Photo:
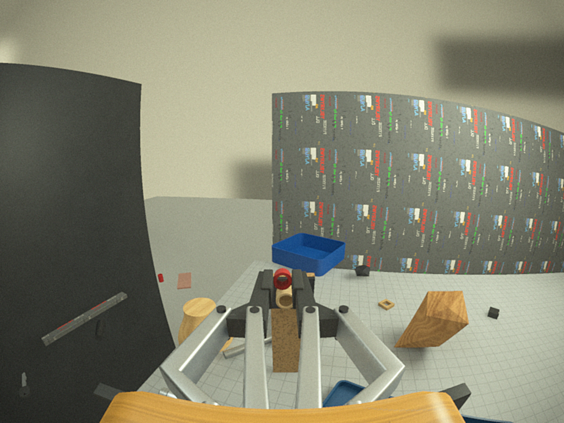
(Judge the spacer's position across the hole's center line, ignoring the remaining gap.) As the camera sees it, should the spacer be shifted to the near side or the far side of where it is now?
the far side
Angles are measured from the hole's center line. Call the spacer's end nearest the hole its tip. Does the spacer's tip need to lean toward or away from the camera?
It needs to lean toward the camera.
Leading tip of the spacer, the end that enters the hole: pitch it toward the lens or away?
Toward the lens
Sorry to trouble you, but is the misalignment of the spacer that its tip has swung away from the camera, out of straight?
Yes
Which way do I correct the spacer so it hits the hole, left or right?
right
